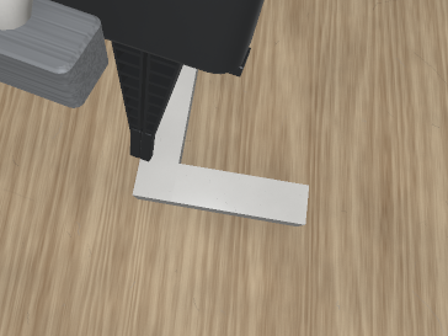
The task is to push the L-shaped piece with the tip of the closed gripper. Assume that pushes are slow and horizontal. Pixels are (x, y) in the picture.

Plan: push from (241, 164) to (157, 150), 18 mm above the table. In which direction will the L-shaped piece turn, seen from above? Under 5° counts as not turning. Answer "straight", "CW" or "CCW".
straight
